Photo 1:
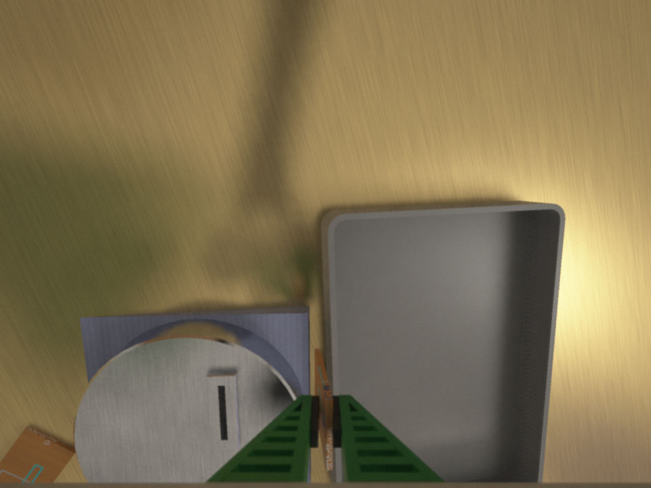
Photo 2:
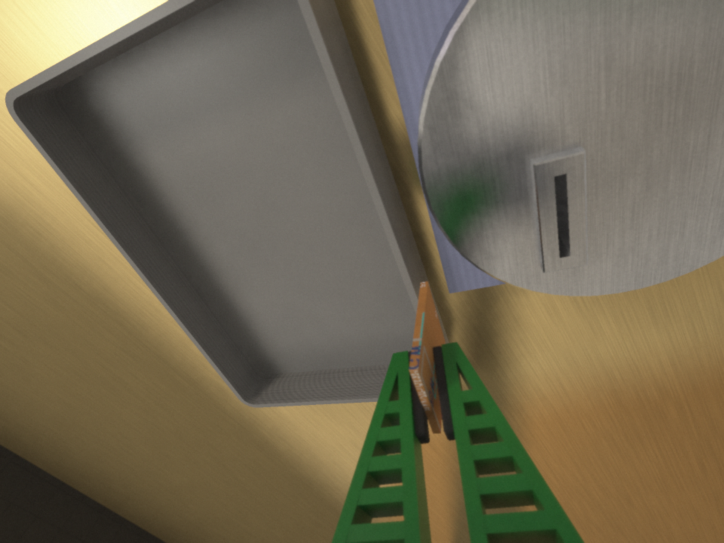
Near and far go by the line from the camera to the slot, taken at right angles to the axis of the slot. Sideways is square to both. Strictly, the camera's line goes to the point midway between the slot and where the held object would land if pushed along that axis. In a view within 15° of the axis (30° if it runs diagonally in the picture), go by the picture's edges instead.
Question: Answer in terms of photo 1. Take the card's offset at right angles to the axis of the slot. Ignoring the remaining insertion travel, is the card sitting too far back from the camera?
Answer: No.
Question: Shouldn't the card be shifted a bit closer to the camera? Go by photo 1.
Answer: No
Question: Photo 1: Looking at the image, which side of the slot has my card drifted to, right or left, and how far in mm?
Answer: Right, 34.2 mm
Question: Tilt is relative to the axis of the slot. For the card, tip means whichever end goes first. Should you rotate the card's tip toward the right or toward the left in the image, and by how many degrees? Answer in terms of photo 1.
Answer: Toward the right, 4.8°
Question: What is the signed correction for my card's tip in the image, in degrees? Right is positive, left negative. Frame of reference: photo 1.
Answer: 4.8°
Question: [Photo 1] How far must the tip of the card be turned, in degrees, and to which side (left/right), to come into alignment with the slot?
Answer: 4.8 degrees, right
